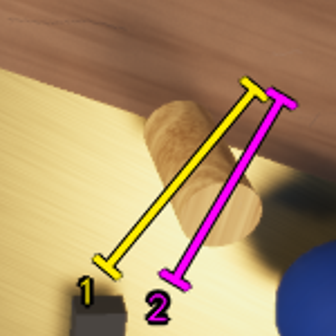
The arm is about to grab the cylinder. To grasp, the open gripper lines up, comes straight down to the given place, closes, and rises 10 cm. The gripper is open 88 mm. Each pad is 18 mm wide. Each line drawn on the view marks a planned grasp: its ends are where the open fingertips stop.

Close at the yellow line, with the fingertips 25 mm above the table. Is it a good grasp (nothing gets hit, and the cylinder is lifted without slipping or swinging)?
Yes
